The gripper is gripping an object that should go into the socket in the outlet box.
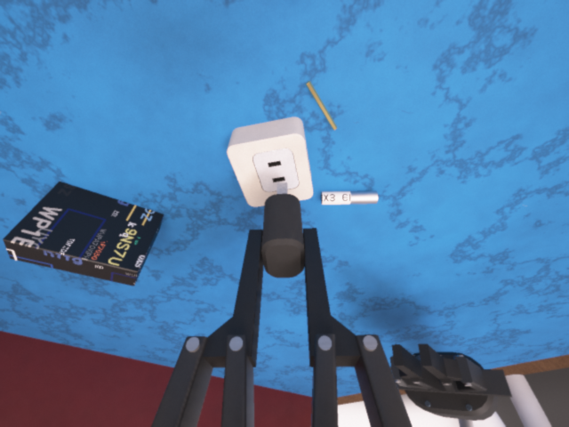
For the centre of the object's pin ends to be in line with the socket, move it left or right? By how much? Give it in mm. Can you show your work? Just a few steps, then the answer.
Tip at [282, 191], socket at [276, 172]
Gap along the axis ≈ 14.9 mm
Pushed straight in, it lands at [282, 176]
Its miss has a component of 6.4 px right
Scale that way ≈ 1.52 px/mm
Offset = 6.4 / 1.52 = 4.2 mm
Final answer: left, 4.2 mm

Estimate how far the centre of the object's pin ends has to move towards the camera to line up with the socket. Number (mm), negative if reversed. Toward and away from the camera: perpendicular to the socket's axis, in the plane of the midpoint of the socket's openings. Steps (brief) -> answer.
Tip at [282, 191], socket at [276, 172]
Gap along the axis ≈ 14.9 mm
Pushed straight in, it lands at [282, 176]
Its miss has a component of 4.8 px farther from the camera
Scale that way ≈ 1.23 px/mm
Offset = 4.8 / 1.23 = 3.9 mm
Final answer: 3.9

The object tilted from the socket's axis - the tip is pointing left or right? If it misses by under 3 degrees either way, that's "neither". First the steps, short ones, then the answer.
Tip at [282, 191]
50 mm back along its center line: [283, 255]
If it were straight, that would be at [282, 257]
The difference has a component of 1.5 px right
At about 2.05 px/mm, that's 1.5 / 2.05 = 0.7 mm
Its tail end leans asin(0.7 / 50) = 1° that way, so its tip points left
Final answer: neither
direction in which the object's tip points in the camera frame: [-0.01, -0.68, 0.73]
